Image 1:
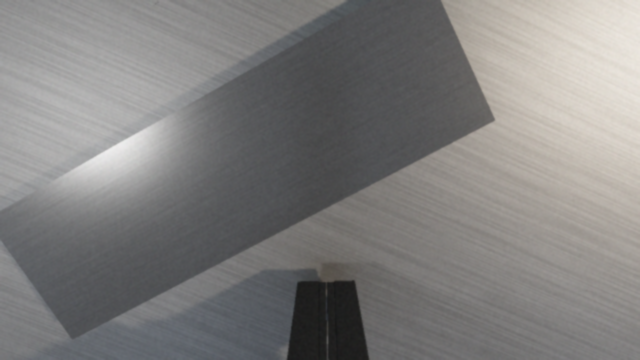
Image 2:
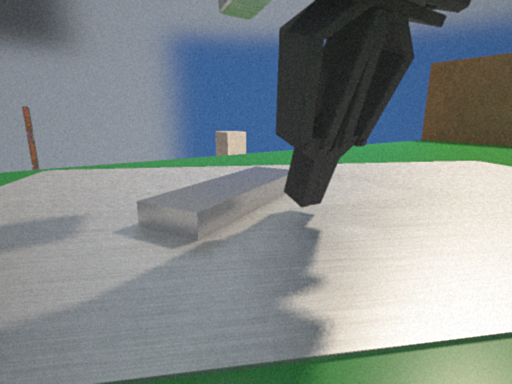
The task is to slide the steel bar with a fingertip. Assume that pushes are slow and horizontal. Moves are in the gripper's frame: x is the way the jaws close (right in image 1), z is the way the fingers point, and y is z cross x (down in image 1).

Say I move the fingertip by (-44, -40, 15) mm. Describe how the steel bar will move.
It slides, and turns clockwise by about 30° (seen from above).

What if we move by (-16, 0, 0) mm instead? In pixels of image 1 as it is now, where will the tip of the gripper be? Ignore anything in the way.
(275, 304)
